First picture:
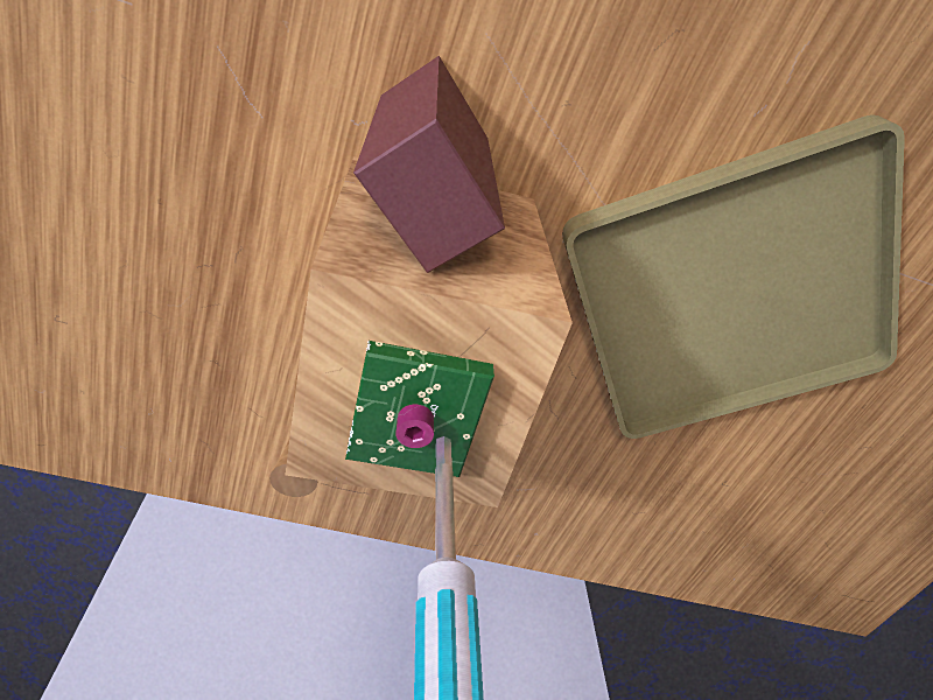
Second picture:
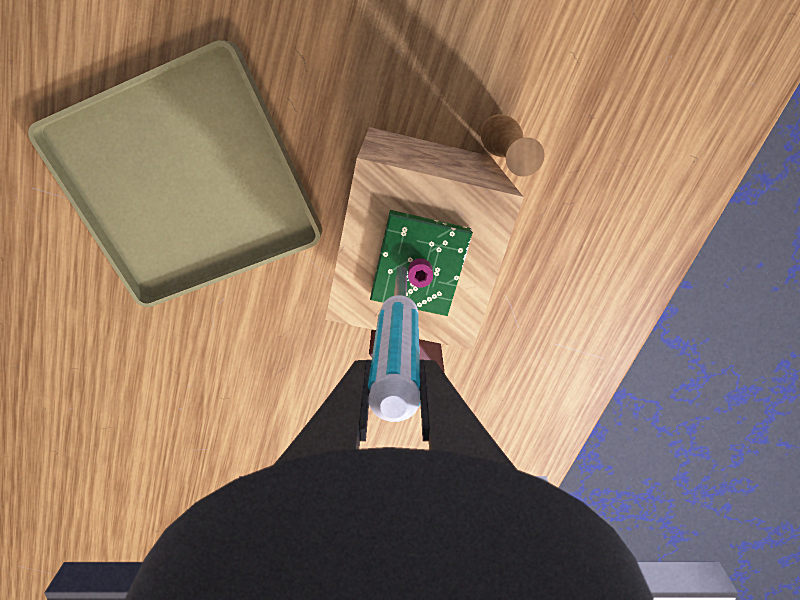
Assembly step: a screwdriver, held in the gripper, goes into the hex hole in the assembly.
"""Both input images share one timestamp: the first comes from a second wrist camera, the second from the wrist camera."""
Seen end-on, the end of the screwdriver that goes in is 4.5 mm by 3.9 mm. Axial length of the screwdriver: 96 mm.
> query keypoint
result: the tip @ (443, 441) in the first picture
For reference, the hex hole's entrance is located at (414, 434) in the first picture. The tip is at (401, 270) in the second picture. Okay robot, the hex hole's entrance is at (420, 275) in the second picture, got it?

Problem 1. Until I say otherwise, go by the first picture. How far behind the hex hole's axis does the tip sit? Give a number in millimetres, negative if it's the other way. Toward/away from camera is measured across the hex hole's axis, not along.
2.2

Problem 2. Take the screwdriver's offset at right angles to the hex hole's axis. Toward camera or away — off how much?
2.2 mm away from the camera.

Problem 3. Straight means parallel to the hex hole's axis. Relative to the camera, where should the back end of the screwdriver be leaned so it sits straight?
Toward the camera

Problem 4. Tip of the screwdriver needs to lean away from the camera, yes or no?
Yes

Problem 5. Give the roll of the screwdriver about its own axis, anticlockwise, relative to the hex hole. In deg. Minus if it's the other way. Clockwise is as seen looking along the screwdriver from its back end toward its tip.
7.8

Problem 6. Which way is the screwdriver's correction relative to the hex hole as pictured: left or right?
Left

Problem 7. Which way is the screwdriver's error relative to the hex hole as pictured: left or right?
Right

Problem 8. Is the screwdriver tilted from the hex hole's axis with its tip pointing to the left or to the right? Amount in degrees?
left, 1.2°

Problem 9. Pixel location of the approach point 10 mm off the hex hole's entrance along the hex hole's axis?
(413, 460)

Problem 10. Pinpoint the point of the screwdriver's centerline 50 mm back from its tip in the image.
(447, 615)

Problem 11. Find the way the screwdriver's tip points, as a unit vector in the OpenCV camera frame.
[-0.05, -0.60, 0.80]

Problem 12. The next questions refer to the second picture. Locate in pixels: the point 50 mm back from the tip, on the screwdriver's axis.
(398, 324)

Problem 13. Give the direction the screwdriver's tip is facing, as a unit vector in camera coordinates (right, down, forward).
[0.02, -0.39, 0.92]

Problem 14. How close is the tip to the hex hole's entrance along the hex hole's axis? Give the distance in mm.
0.2 mm

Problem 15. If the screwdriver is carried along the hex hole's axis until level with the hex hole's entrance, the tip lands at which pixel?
(401, 270)

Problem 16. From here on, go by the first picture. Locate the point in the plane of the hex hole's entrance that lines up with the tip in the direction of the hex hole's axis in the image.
(443, 441)

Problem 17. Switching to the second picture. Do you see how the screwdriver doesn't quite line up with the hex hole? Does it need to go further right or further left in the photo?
It needs to go further right.

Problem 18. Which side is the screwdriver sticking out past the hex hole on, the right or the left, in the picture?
left
